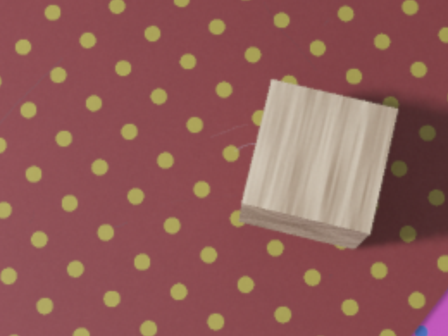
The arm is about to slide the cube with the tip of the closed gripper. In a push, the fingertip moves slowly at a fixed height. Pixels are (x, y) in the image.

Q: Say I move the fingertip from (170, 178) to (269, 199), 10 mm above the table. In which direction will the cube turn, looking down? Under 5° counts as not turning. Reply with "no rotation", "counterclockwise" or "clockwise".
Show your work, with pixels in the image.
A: In the image, it goes mostly right.
The center of mass is at (314, 168). Projected to the push's height, it's at (311, 173).
The push's line passes below the center of mass.
Pushing right, below the center of mass, turns it counterclockwise.
Answer: counterclockwise
